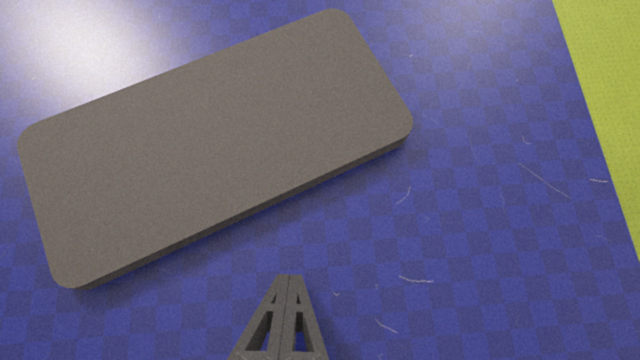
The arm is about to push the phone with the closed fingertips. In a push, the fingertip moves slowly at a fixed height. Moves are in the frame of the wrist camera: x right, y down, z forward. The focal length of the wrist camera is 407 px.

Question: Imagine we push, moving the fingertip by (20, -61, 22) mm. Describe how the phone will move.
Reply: It slides, and turns counterclockwise by about 15° (seen from above).
